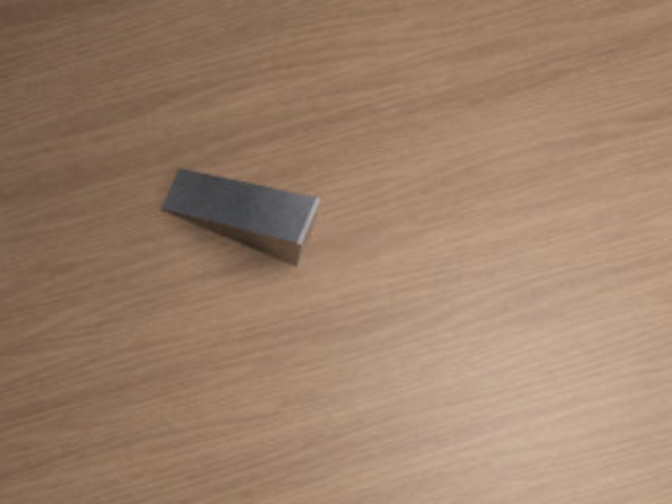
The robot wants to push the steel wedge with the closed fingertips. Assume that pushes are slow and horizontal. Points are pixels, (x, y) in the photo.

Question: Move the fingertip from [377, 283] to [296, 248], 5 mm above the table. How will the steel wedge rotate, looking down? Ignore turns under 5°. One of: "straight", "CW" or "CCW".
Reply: straight
